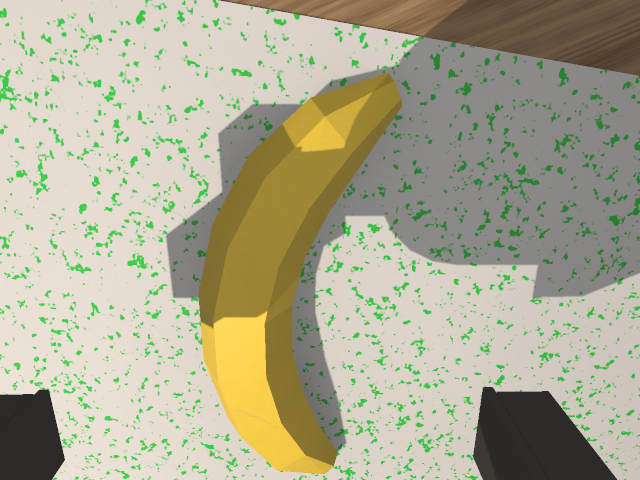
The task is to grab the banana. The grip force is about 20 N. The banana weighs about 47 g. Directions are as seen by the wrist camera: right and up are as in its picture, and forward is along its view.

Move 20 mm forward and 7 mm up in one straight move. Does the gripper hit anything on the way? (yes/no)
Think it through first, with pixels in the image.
Path of the gripper's tip: (269, 423) to (276, 366)
Height above the table: 47 mm to 26 mm
Nothing is in the way.
Answer: no

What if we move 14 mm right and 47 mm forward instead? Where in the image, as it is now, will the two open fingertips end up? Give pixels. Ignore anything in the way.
(186, 365) and (469, 363)

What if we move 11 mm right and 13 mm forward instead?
(131, 403) and (501, 401)

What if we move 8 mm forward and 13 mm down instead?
(79, 466) and (464, 463)
